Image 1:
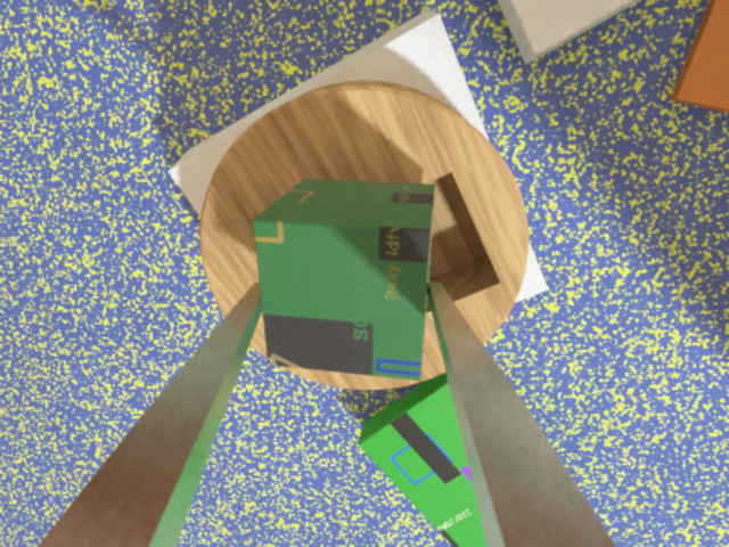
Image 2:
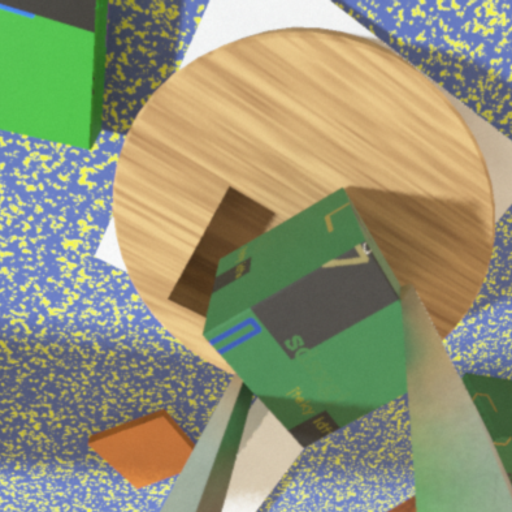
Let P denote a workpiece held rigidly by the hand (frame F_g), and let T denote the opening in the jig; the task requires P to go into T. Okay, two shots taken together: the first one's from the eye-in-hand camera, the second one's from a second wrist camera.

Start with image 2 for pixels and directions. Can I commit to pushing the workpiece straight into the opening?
No. Tilt the workpiece's back end 6 degrees left and 4 degrees to the far side, pivoting on its leading end. Turn it 28 degrees counterclockwise, as seen from its back end. Move the workpiece 18.4 mm left and 7.3 mm to the far side. Then guide it straight in.
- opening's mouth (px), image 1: (417, 257)
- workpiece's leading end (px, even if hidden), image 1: (368, 243)
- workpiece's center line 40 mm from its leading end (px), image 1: (346, 292)
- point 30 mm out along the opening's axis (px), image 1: (422, 295)
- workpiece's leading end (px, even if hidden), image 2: (318, 278)
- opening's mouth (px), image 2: (262, 280)
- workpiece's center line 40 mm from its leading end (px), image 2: (328, 340)
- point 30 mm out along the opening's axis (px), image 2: (248, 327)
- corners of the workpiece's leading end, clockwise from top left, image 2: (222, 259), (342, 188), (404, 295), (297, 355)
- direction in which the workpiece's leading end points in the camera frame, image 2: [-0.17, -0.48, 0.86]
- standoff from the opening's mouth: 4.2 mm
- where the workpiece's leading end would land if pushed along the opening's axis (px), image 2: (318, 272)
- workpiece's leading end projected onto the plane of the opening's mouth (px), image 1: (368, 238)
